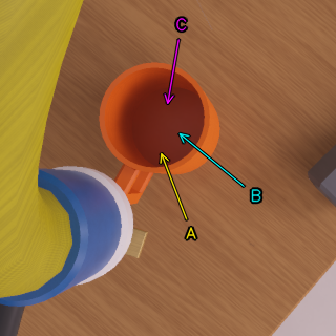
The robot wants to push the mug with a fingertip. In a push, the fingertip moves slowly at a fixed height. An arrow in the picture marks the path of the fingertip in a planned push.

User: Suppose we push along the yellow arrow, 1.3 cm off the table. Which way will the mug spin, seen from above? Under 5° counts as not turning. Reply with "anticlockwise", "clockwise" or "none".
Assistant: clockwise
